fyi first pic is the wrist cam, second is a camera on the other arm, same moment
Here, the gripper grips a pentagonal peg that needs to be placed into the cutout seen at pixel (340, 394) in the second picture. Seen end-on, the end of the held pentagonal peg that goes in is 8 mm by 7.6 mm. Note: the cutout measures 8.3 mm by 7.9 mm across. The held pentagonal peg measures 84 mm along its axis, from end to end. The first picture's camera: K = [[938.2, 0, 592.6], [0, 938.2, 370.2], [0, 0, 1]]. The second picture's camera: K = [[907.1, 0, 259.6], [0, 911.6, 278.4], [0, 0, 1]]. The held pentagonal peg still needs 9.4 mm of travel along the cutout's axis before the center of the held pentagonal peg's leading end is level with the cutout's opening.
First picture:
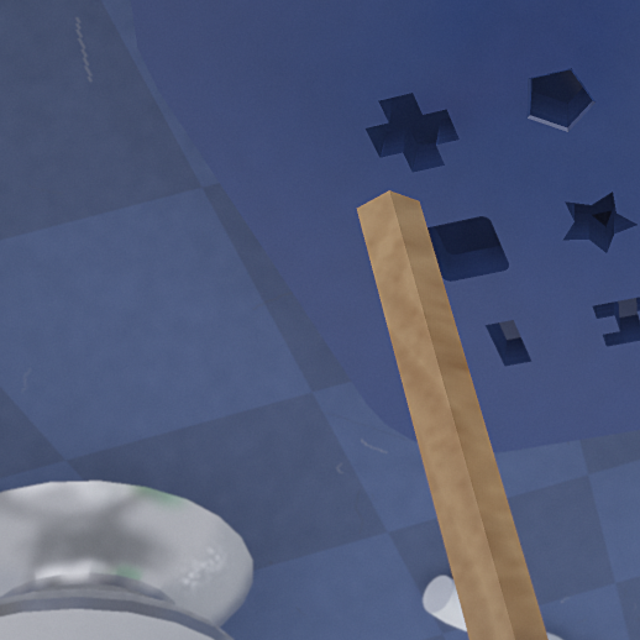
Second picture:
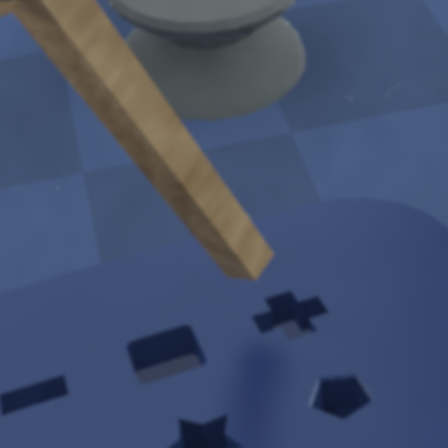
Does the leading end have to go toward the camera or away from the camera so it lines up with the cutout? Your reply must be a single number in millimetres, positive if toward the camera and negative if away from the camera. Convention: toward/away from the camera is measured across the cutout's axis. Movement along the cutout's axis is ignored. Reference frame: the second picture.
21
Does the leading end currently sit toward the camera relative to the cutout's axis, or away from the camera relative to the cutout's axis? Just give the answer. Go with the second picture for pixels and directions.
away
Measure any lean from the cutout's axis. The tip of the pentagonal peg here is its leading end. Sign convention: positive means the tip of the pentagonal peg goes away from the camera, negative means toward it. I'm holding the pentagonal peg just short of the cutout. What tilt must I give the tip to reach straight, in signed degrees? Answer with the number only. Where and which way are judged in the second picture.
-19
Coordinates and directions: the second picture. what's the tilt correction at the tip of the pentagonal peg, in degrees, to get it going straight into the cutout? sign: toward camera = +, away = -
+19°
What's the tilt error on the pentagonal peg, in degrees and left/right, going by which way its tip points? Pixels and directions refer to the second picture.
17° right
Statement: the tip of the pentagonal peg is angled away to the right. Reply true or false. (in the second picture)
true
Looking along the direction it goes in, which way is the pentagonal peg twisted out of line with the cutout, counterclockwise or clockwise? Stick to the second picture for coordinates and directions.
It's twisted 11° counterclockwise out of line.
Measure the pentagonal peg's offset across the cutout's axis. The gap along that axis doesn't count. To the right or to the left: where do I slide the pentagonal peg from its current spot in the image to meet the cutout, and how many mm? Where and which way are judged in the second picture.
To the right, 11 mm
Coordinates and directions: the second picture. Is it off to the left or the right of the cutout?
left
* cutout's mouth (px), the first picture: (558, 100)
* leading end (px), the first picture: (387, 210)
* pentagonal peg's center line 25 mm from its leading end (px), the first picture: (435, 382)
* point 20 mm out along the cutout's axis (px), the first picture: (554, 196)
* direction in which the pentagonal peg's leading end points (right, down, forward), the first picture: [-0.31, -0.87, 0.38]
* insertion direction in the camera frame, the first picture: [-0.01, -0.73, 0.68]
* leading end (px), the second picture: (248, 259)
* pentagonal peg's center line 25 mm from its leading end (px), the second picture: (173, 160)
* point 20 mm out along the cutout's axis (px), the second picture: (331, 279)
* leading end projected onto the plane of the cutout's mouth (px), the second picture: (255, 308)
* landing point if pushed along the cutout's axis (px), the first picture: (397, 167)
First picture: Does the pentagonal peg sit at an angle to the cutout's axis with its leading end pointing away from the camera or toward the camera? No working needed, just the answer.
toward
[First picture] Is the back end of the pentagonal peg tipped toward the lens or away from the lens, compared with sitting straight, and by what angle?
Away from the lens, 15°
